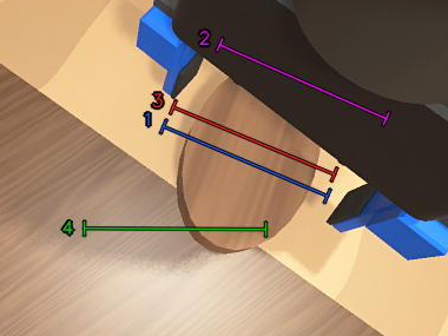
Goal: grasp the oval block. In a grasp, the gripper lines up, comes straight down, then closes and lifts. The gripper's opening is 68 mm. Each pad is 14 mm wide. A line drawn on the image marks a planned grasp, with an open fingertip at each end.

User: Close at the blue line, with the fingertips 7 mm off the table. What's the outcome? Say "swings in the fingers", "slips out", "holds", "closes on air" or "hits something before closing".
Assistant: holds
